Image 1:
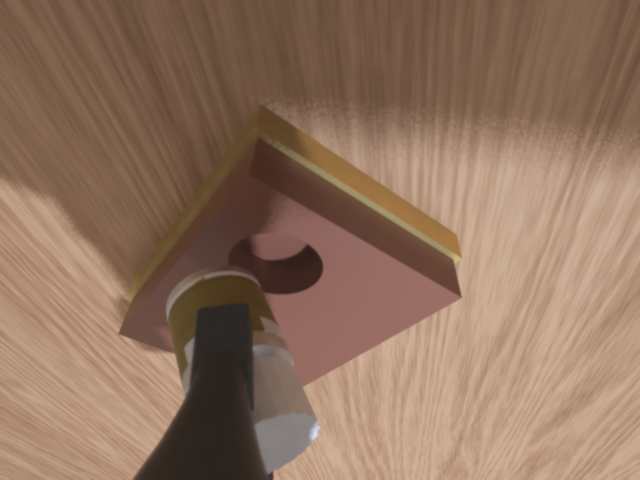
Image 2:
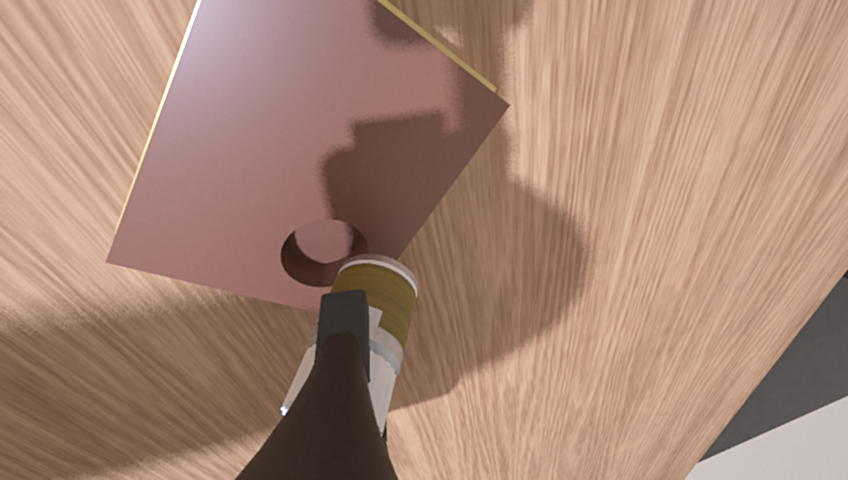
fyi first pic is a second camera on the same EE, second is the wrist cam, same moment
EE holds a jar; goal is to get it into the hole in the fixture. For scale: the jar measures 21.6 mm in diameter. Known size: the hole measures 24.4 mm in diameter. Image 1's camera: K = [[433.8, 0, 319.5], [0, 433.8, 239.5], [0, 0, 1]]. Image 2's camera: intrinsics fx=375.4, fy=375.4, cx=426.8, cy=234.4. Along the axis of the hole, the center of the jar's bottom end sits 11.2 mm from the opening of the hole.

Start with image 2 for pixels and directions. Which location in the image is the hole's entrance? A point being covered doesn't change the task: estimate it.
(326, 255)

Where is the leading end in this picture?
(380, 277)

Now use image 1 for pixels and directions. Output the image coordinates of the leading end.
(212, 295)

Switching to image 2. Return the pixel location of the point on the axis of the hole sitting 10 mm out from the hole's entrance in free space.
(329, 278)

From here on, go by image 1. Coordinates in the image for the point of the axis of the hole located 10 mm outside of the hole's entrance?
(271, 298)

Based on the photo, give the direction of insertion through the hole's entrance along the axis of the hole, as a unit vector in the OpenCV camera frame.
[0.04, -0.73, 0.68]

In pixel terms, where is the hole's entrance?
(275, 266)

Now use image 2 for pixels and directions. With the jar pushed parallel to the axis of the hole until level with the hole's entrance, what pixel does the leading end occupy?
(373, 252)

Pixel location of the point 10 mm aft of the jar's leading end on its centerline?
(370, 306)

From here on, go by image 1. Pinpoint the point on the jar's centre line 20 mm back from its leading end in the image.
(235, 363)

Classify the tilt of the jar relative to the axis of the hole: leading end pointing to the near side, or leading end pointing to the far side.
far side

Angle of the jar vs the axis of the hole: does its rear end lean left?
no

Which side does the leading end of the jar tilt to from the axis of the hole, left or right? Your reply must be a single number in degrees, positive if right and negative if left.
-24

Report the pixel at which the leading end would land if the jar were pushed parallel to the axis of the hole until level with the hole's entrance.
(222, 258)

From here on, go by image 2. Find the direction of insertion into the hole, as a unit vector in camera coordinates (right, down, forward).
[-0.29, -0.57, 0.77]
